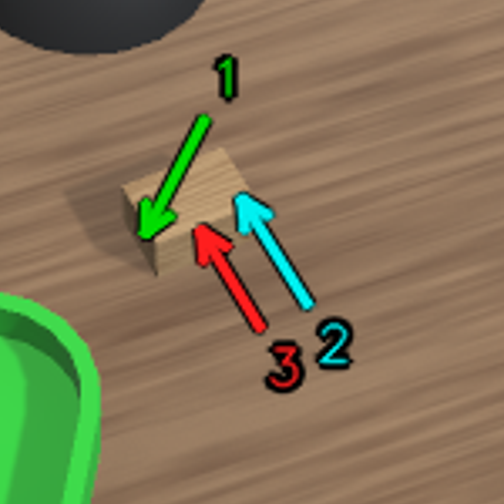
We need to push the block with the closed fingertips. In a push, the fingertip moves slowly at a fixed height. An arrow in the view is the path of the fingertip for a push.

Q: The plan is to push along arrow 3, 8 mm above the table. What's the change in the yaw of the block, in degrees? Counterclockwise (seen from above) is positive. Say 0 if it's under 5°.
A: 0
